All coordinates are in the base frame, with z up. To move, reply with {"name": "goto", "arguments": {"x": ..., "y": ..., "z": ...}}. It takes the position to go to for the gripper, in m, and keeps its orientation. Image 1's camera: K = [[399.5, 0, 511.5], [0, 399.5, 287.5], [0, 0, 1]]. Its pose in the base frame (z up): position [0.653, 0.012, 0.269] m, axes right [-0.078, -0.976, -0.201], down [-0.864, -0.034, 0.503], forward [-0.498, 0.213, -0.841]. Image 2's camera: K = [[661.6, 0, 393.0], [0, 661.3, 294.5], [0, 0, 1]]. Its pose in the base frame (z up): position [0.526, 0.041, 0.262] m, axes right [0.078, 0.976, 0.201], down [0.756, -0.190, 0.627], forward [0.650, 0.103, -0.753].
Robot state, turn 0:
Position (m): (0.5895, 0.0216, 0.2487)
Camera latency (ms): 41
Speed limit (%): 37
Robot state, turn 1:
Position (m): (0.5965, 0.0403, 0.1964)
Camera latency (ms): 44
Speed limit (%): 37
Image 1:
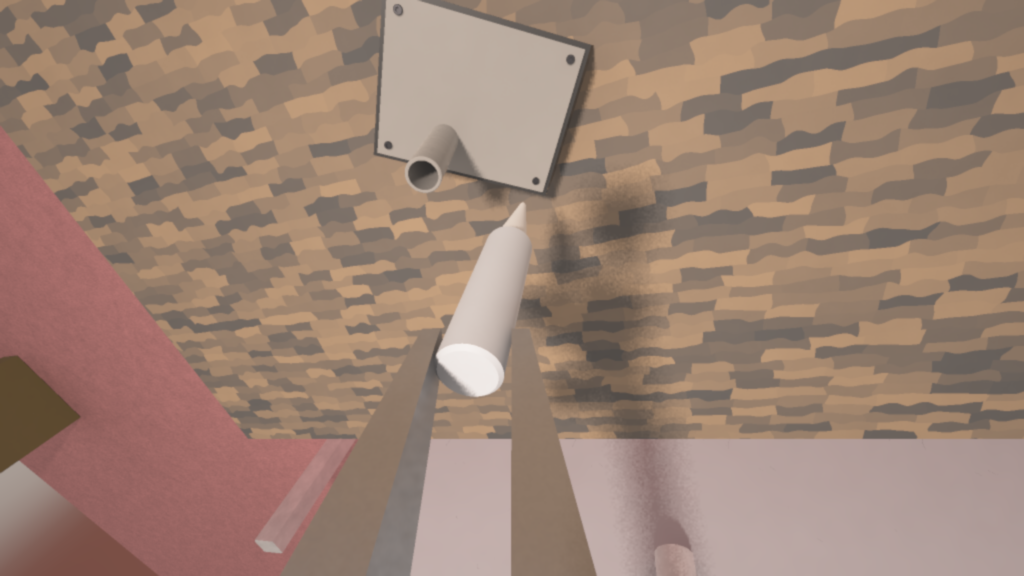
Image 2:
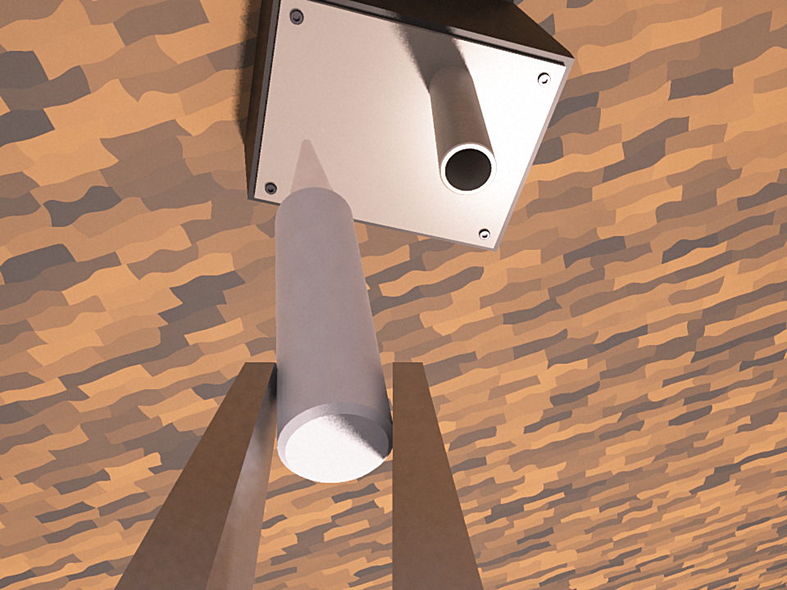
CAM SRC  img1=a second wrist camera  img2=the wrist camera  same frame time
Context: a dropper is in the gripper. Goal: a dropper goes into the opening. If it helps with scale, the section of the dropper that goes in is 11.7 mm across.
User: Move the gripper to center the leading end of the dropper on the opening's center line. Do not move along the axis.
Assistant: {"name": "goto", "arguments": {"x": 0.6098, "y": 0.0788, "z": 0.2050}}
